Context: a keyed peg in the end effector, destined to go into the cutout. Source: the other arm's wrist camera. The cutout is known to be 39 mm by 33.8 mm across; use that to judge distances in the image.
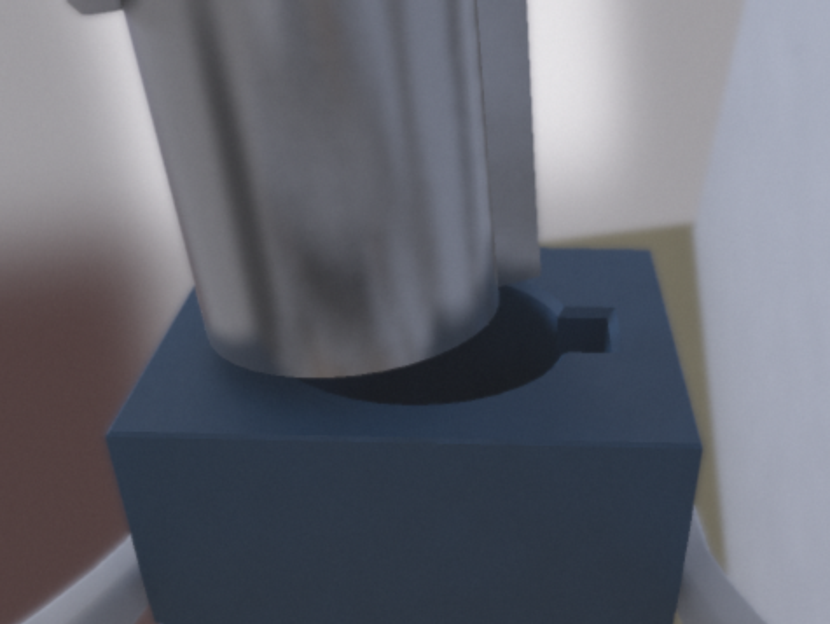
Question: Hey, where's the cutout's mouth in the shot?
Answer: (421, 325)
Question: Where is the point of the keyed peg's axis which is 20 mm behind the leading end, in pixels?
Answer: (323, 123)
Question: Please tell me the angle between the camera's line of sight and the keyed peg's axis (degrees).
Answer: 67
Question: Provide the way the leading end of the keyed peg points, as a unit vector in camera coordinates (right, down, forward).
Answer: [0.07, 0.81, 0.59]
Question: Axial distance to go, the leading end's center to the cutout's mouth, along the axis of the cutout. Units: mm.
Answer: 4 mm
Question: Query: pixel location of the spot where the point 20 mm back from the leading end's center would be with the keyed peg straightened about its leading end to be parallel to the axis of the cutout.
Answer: (340, 125)
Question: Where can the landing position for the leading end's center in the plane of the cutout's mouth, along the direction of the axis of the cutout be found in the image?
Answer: (356, 337)
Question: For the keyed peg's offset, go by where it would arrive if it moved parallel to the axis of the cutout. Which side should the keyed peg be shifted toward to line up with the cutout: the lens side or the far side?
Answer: the far side
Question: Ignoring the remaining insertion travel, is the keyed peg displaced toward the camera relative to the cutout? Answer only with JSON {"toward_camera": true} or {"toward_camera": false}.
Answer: {"toward_camera": true}
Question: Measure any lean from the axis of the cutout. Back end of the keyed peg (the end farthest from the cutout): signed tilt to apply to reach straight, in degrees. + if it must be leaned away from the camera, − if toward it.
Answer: -3°
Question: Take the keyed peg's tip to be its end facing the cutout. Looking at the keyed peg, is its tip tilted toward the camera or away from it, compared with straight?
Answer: toward
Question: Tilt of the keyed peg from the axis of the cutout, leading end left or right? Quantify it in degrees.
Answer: 5° right
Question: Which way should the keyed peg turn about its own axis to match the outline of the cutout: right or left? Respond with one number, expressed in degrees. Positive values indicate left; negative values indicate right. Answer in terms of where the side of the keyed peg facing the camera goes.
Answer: 28
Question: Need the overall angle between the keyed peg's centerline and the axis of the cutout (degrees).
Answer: 5
